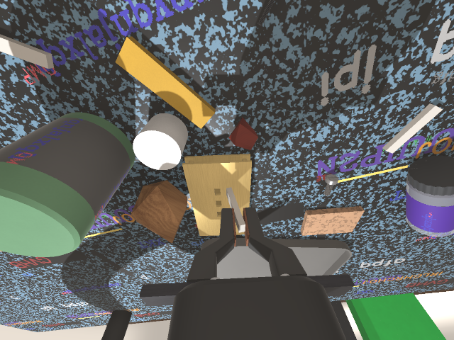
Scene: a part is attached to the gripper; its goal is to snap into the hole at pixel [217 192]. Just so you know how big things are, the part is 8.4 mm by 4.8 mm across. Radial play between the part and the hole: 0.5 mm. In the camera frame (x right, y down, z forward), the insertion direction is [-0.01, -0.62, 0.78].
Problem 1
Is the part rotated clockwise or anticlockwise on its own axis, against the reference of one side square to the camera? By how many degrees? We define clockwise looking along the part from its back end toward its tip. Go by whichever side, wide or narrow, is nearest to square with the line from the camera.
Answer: Hard to tell from this view: somewhere between 24.0 deg clockwise and 15.0 deg anticlockwise. I'd look again from closer, or from another side.
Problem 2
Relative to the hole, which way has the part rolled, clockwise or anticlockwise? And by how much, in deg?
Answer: Unclear from this view: somewhere between 14.0 deg clockwise and 26.0 deg anticlockwise. A closer look or another angle would help.
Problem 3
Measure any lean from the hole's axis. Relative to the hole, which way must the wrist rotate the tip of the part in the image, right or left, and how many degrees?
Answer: Right, 12.1 degrees
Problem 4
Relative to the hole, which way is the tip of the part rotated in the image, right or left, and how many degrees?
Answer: Left, 12.1 degrees
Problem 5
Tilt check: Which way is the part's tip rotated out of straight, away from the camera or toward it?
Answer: The tip is rotated 3.9° away from the camera.
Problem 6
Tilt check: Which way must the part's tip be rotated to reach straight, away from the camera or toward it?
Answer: The tip must be rotated 3.9° toward the camera.
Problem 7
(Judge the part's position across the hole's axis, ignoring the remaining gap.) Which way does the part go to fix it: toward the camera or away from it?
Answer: Away from the camera, 9.3 mm.
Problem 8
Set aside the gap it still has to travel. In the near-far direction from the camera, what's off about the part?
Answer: It's too near the camera.
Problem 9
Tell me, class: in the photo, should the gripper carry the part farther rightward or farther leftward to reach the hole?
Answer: It should carry it farther leftward.
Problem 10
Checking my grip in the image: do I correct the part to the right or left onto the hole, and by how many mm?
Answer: Left, 10.9 mm
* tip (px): (228, 191)
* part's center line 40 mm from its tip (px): (241, 225)
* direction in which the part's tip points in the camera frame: [-0.22, -0.56, 0.80]
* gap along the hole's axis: 7.8 mm
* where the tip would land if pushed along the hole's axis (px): (228, 185)
